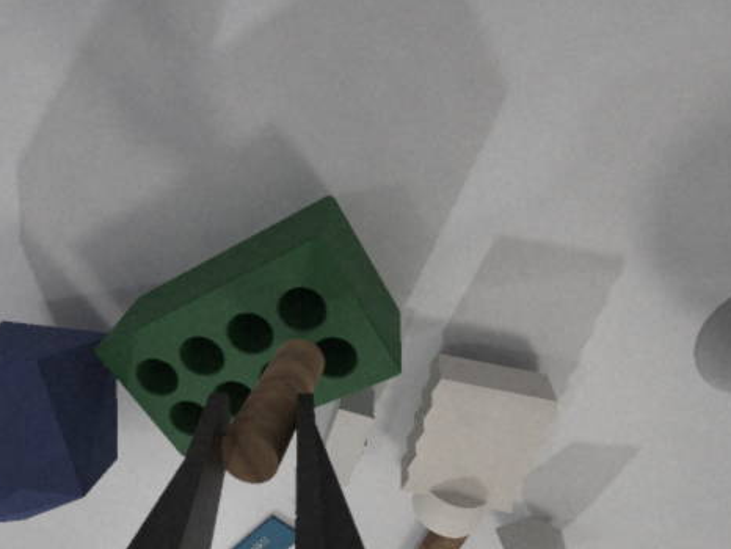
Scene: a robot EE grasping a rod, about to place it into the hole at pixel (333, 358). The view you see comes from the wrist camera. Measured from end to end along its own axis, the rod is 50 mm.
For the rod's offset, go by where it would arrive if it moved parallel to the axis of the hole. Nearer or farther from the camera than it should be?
nearer

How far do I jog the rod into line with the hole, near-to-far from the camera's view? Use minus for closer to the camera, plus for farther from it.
+4 mm

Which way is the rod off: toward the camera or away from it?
Toward the camera, 4 mm.

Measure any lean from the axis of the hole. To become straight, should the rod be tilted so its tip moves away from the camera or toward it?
It should be tilted so its tip moves toward the camera.

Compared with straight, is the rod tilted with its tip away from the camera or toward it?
It's tilted with its tip away from the camera.

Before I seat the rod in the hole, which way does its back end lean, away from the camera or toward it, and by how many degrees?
Toward the camera, by 3 degrees.

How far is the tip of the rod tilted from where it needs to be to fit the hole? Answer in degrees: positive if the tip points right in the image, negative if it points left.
+7°

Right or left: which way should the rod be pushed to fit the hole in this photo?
It should be pushed to the right.
